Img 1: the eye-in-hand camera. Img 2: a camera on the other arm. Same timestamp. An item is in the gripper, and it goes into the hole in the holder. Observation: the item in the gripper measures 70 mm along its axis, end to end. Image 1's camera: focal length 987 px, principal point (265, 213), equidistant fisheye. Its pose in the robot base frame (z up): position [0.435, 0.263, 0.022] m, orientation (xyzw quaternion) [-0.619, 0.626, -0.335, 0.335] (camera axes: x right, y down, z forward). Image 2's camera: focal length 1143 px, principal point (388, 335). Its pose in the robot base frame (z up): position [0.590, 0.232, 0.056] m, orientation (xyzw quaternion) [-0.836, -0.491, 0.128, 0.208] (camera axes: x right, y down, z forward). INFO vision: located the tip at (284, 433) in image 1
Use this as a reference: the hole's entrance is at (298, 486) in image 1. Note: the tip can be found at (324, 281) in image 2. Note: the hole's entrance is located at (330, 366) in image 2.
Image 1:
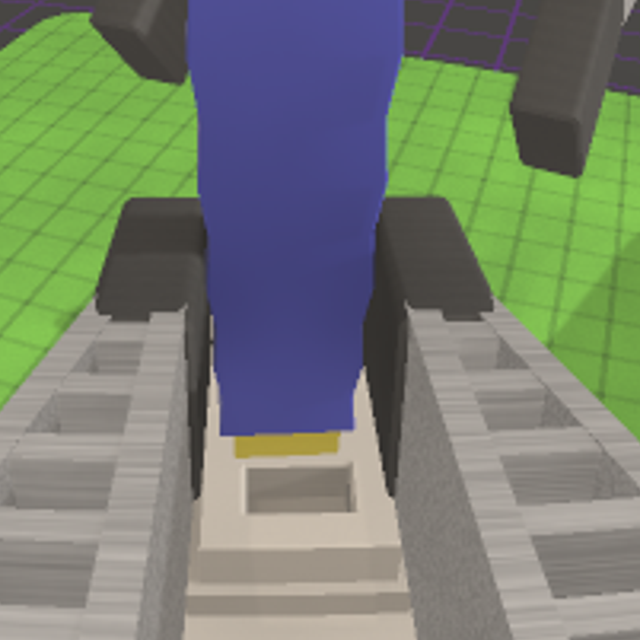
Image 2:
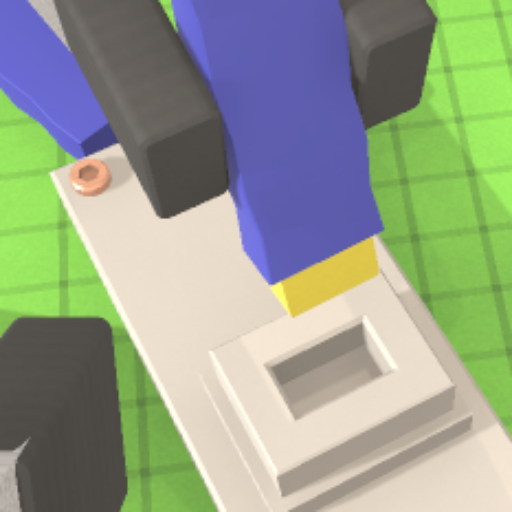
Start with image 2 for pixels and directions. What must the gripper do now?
Swing the item's upper end 5° to the right and 15° nearer to the camera, pivoting on its tip. Move the item 0.44 cm nearer to the camera. Then guide it straight in.

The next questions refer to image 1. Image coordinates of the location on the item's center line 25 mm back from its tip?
(287, 318)

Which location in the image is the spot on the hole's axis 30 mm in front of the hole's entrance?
(302, 319)

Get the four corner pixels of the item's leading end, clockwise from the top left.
(236, 413), (330, 409), (335, 453), (237, 458)

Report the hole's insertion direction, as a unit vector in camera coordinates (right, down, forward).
[0.00, 0.83, 0.55]

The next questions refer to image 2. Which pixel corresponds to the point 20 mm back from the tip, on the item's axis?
(293, 157)

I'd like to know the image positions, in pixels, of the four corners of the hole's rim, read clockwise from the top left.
(269, 365), (362, 319), (392, 367), (297, 414)

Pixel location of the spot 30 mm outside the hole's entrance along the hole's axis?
(316, 245)

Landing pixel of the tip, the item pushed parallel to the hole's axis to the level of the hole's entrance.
(330, 337)

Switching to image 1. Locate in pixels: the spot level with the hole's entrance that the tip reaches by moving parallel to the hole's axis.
(283, 508)
